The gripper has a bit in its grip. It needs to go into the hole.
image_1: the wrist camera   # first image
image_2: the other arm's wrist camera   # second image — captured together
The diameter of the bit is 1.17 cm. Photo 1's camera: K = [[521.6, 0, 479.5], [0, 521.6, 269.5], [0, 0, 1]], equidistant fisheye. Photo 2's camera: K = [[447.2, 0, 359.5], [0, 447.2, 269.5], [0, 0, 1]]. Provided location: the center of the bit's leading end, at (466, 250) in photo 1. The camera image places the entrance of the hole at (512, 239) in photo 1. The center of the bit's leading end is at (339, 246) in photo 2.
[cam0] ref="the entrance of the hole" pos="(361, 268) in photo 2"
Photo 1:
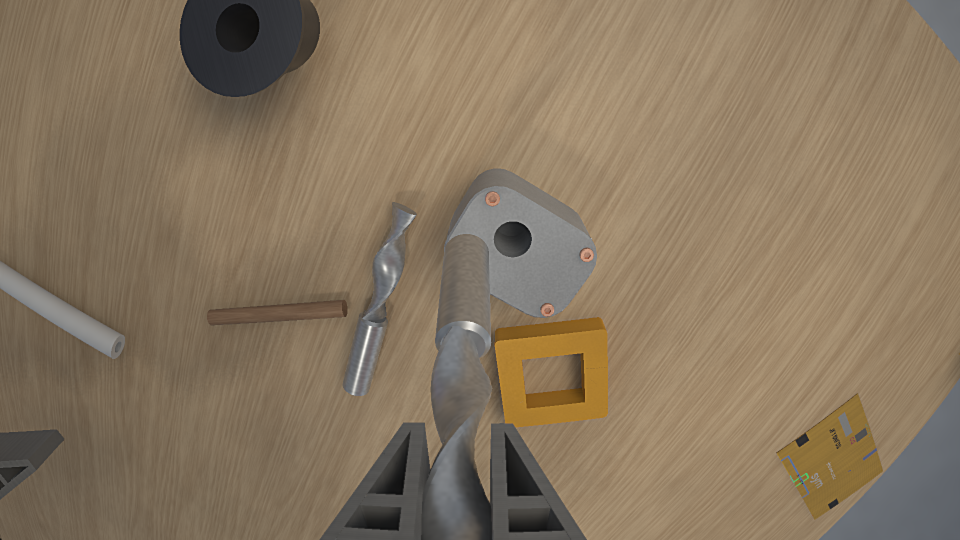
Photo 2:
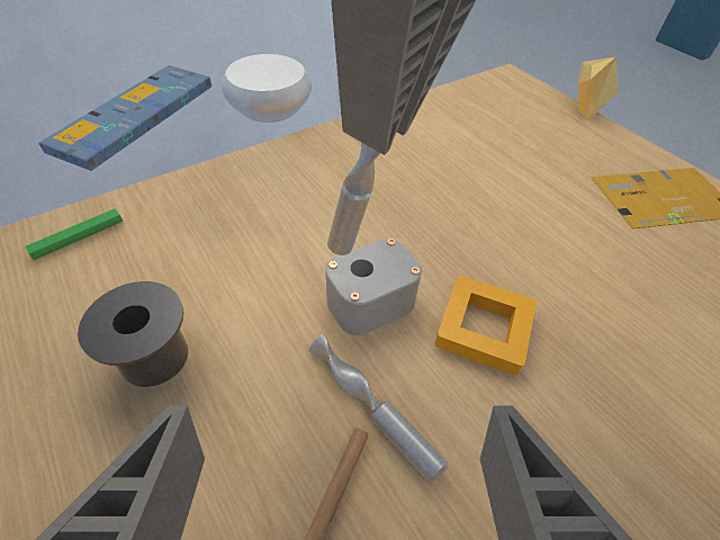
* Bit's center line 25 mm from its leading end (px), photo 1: (464, 309)
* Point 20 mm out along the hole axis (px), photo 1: (515, 263)
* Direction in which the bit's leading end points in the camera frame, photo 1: [0.00, -0.56, 0.83]
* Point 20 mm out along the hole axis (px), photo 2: (363, 240)
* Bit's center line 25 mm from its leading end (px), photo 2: (351, 208)
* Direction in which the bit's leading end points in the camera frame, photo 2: [-0.22, 0.57, 0.79]
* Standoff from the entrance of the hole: 25 mm
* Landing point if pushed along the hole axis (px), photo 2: (339, 280)
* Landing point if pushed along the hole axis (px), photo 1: (470, 222)

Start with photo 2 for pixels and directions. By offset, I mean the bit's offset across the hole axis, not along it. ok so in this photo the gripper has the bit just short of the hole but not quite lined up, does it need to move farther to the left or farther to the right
farther to the right

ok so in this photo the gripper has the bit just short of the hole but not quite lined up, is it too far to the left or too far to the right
too far to the left

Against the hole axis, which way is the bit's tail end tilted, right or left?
Right

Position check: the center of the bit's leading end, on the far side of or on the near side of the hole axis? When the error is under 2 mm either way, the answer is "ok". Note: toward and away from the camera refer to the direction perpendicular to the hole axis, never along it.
Near side

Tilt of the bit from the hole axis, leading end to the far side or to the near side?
Far side

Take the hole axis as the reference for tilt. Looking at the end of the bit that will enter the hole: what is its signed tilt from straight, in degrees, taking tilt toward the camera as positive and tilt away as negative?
-4°
